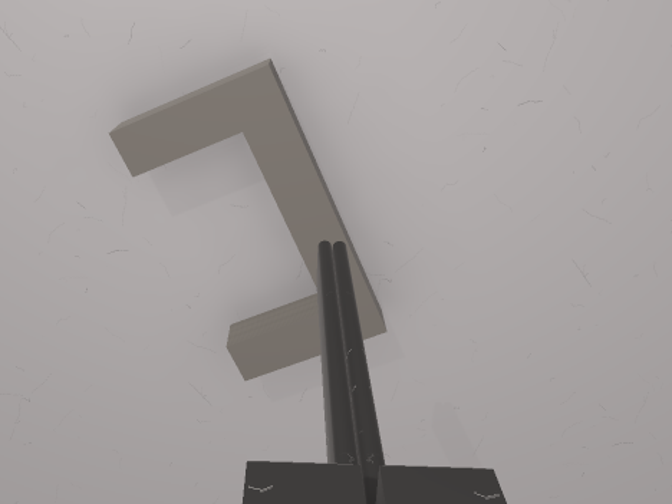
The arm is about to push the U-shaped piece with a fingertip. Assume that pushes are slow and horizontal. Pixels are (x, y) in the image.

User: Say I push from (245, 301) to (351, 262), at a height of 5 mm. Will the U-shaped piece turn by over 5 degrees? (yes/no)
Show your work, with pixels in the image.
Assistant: In the image, it goes mostly right.
The center of mass is at (277, 221).
The push's line passes below the center of mass.
Pushing right, below the center of mass, turns it counterclockwise.
Answer: yes
